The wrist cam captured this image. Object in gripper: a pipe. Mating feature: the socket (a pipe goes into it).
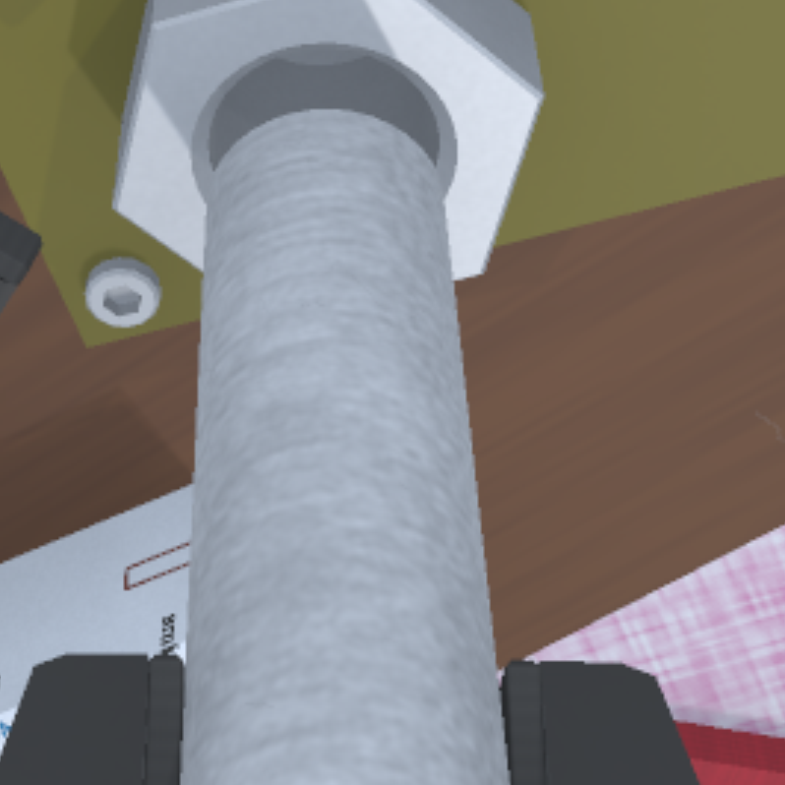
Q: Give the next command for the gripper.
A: It's lined up and straight, so slide it straight in.
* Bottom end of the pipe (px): [325, 208]
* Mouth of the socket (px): [323, 156]
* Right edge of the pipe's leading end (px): [443, 205]
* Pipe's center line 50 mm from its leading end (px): [342, 738]
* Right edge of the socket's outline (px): [440, 153]
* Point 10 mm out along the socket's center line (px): [325, 234]
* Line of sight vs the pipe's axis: 36°
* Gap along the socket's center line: 6.8 mm
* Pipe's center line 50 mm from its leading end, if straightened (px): [337, 746]
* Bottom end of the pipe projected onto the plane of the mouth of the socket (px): [323, 156]
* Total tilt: 1°
